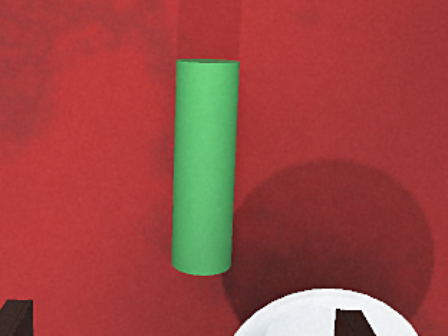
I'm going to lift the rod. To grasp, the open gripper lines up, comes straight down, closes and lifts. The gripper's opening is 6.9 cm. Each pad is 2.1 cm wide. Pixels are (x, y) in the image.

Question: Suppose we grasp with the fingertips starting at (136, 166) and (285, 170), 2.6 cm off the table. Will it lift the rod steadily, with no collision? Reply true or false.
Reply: false
